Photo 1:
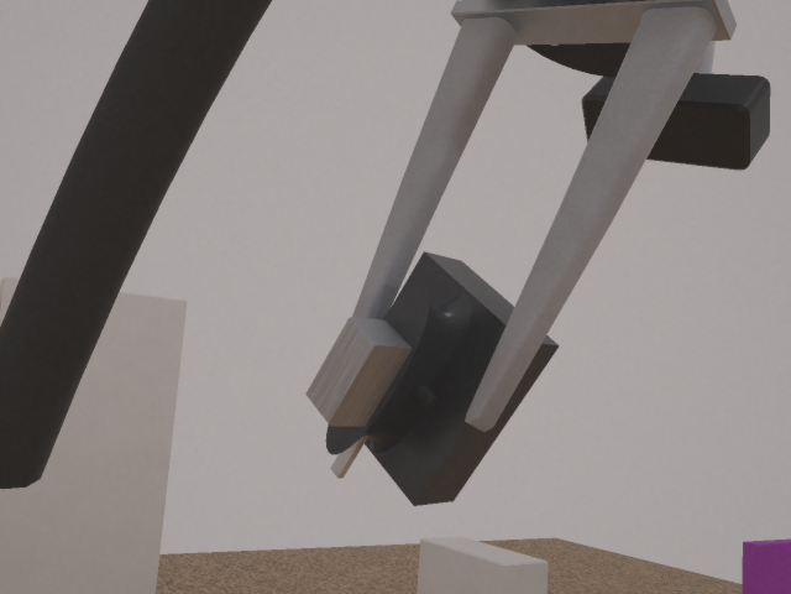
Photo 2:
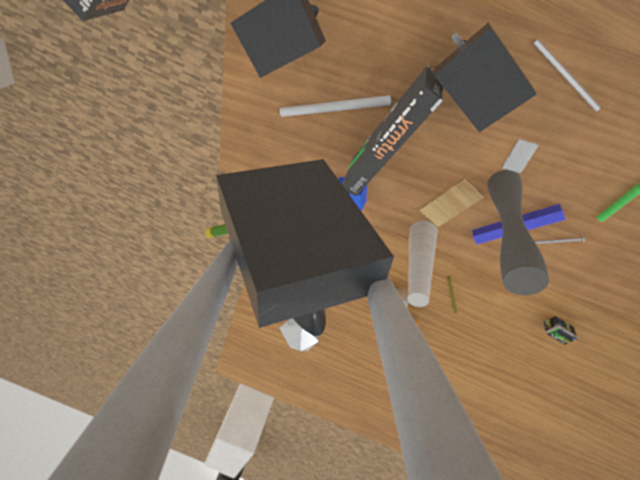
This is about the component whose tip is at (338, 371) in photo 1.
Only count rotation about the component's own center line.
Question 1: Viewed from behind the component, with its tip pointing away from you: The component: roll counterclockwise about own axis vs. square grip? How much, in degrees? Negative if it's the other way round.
+23
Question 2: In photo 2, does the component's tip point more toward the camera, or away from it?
away
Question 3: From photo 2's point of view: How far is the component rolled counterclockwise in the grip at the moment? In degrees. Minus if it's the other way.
+23
